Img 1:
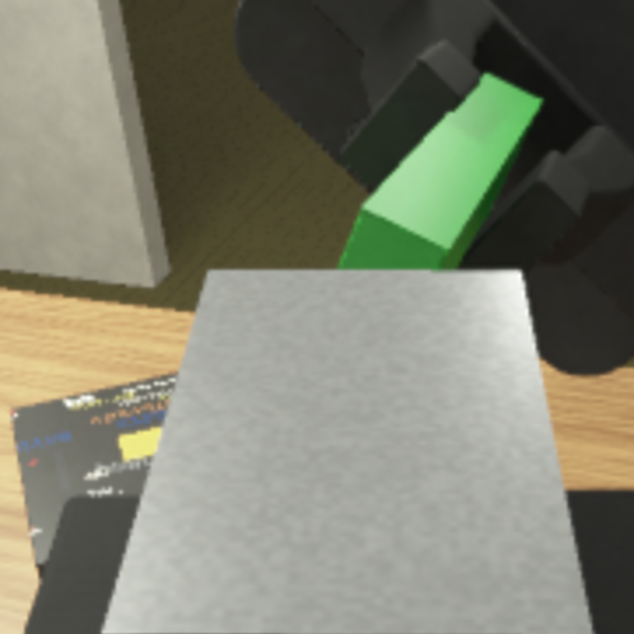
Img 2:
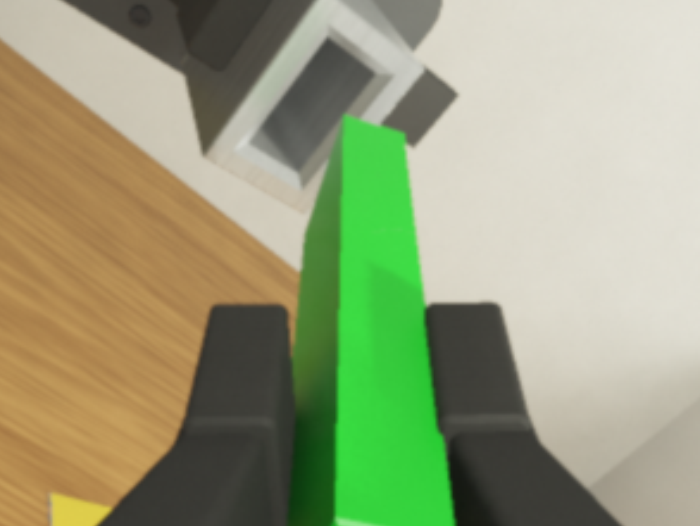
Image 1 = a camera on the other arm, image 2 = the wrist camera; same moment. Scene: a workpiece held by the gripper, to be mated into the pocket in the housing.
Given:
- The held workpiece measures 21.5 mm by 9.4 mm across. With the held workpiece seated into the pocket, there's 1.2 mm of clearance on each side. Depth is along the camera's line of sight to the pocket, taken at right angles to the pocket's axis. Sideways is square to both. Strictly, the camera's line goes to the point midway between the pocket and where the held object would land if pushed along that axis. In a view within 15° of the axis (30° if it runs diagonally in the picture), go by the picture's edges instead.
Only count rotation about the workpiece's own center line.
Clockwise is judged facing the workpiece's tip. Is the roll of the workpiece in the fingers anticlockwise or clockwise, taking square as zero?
Anticlockwise
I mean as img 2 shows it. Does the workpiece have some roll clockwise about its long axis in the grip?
Yes
